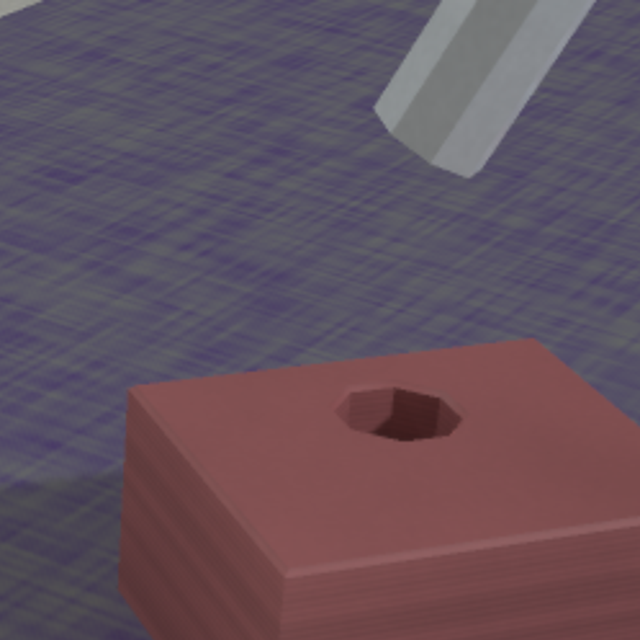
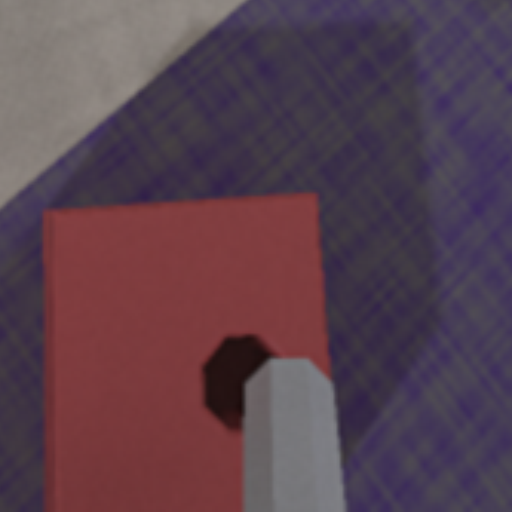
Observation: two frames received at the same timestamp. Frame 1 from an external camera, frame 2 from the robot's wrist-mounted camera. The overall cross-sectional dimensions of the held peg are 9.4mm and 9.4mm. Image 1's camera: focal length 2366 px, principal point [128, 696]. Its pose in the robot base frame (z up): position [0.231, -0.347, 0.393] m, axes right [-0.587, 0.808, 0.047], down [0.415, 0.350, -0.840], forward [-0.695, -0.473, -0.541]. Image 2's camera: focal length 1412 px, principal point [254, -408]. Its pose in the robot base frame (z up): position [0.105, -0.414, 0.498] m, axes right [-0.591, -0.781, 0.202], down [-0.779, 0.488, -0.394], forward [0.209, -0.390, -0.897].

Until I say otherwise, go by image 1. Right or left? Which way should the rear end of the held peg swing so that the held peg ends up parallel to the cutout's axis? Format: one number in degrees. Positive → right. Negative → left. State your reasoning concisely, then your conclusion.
Tip at [427, 139]
10 mm back along its center line: [497, 32]
If it were straight, that would be at [442, 14]
The difference has a component of 57.1 px right
At about 12.91 px/mm, that's 57.1 / 12.91 = 4.4 mm
Its rear end leans asin(4.4 / 10) = 26° that way, so its tip points left
=> -26
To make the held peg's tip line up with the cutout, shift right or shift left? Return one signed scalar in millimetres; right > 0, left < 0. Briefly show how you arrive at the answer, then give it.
Tip at [427, 139], cutout at [399, 409]
Gap along the axis ≈ 24.0 mm
Pushed straight in, it lands at [395, 410]
Its miss has a component of 3.6 px left
Scale that way ≈ 11.73 px/mm
Offset = 3.6 / 11.73 = 0.3 mm
=> 0.3
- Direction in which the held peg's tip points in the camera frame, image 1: [-0.48, 0.70, 0.52]
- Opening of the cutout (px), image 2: [245, 382]
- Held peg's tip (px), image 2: [288, 402]
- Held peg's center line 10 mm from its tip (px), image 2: [291, 459]
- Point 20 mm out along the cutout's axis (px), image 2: [281, 401]
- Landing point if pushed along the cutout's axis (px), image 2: [245, 378]
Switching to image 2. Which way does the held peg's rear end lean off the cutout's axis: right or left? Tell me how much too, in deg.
11 deg left
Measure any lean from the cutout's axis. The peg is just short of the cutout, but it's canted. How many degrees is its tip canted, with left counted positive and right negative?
-11°
